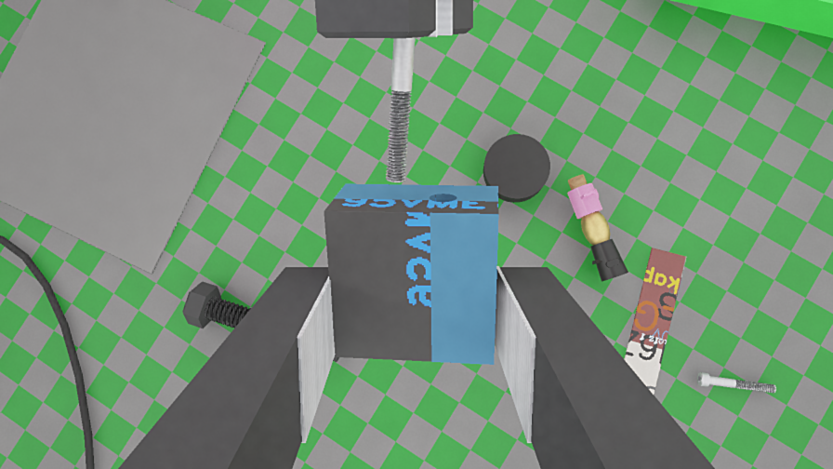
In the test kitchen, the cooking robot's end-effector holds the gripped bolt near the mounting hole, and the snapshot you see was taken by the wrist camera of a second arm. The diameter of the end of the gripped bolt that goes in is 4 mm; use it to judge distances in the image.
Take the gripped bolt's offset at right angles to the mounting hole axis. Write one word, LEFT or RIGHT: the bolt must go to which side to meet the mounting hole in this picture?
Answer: RIGHT
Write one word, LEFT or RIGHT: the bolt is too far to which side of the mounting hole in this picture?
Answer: LEFT
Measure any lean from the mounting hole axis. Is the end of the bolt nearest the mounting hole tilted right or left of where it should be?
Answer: left
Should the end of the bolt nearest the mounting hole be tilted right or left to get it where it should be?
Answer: right
